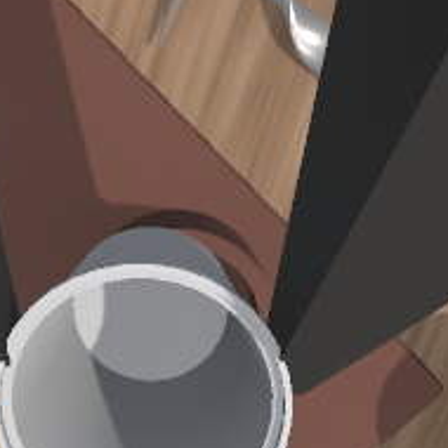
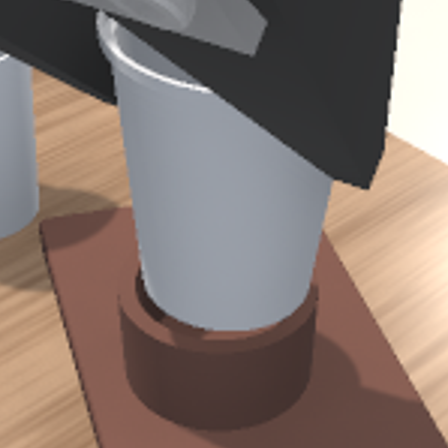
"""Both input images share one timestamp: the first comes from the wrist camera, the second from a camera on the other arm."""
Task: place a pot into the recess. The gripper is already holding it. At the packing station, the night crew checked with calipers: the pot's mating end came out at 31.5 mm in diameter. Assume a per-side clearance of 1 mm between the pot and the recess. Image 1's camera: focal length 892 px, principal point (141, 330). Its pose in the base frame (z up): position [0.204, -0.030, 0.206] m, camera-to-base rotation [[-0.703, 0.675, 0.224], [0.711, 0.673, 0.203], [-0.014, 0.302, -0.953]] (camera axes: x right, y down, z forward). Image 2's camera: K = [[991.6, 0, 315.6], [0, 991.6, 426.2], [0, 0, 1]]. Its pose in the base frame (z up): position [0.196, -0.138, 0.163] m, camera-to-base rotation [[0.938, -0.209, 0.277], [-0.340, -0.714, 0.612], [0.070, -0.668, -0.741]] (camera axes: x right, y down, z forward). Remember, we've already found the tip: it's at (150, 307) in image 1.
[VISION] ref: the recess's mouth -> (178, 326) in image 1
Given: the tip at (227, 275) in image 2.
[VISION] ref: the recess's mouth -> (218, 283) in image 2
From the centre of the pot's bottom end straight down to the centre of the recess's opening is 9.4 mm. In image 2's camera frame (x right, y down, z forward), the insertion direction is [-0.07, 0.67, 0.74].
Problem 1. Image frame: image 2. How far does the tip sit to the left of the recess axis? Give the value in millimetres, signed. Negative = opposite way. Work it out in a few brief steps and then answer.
Tip at (227, 275), recess at (218, 283)
Gap along the axis ≈ 9.4 mm
Pushed straight in, it lands at (226, 312)
Its miss has a component of 8.1 px to the right
Scale that way ≈ 5.03 px/mm
Offset = 8.1 / 5.03 = 1.6 mm
So: -1.6
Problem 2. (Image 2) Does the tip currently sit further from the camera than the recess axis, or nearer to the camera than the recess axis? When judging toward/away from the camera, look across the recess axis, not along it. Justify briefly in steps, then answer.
Image 2: tip at (227, 275), recess at (218, 283)
Image 1: tip at (150, 307), recess at (178, 326)
Let g be the gap along the axis, d the offset away from image 2's camera, and s the offset to the right in image 2
s ≈ 1.6 mm
In image 2 it looks 1.6 mm out along the axis: 0.77 g + 0.64 d = 1.6
In image 1 it looks -4.2 mm out along the axis: 0.3 g + 0.87 d + 0.38 s = -4.2
Solving: g = 9.4 mm, d = -8.8 mm
So: nearer
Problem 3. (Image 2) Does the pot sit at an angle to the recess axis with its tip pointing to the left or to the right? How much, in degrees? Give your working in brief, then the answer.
Tip at (227, 275)
30 mm back along its center line: (232, 135)
If it were straight, that would be at (227, 135)
The difference has a component of 4.8 px to the right
At about 5.99 px/mm, that's 4.8 / 5.99 = 0.8 mm
Its rear end leans asin(0.8 / 30) = 2° that way, so its tip points to the left
So: left, 2°
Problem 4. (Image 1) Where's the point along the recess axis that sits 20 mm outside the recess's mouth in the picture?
(180, 359)
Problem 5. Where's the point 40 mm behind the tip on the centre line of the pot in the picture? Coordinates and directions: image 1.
(143, 385)
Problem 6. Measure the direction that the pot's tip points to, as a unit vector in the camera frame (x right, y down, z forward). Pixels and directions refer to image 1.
[0.04, -0.32, 0.95]
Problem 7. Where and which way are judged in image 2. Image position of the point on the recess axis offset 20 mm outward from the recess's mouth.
(218, 200)
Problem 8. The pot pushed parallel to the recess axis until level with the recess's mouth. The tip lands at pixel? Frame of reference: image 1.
(150, 294)
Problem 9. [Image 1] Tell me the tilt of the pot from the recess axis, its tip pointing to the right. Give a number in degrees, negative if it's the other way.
1
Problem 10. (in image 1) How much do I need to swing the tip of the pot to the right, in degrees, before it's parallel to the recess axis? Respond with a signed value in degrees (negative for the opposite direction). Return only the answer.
-1
